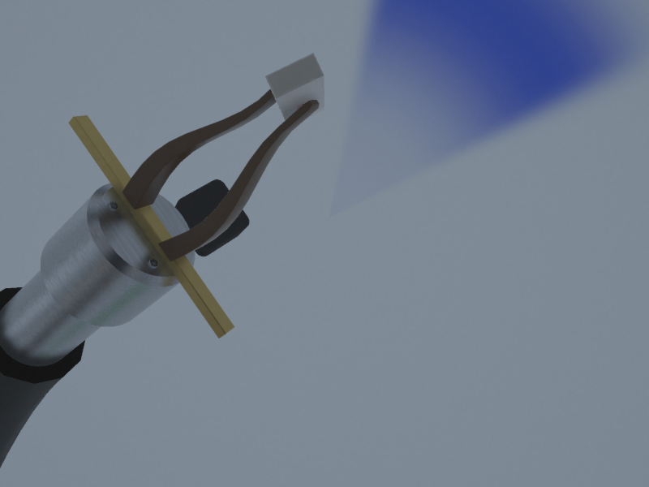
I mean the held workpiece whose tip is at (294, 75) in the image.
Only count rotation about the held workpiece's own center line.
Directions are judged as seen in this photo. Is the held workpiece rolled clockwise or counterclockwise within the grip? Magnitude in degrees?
Clockwise, 9 deg
